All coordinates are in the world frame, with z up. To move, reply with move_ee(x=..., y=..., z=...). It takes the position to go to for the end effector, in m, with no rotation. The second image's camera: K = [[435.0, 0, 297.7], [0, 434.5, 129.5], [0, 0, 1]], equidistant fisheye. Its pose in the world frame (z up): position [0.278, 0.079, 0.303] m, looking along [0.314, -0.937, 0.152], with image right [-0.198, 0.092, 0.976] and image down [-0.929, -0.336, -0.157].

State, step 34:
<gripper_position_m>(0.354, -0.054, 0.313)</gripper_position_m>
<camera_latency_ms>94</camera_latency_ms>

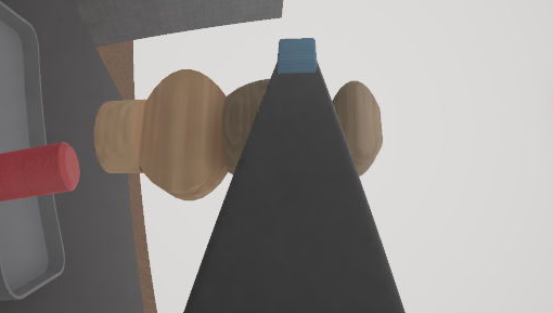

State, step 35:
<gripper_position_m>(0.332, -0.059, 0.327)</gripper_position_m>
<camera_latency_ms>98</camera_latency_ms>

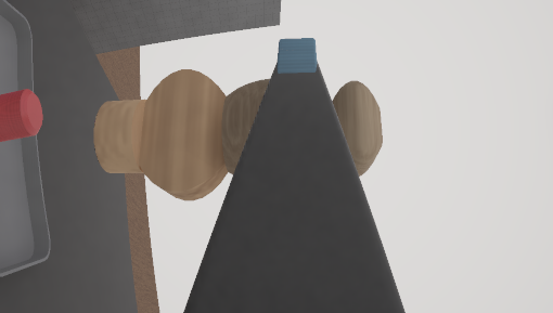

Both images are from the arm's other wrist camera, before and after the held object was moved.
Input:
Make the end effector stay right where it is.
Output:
move_ee(x=0.332, y=-0.059, z=0.327)

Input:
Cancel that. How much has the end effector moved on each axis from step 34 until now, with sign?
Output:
(-0.022, -0.005, 0.014)

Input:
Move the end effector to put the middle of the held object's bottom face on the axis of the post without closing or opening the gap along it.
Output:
move_ee(x=0.347, y=-0.058, z=0.327)
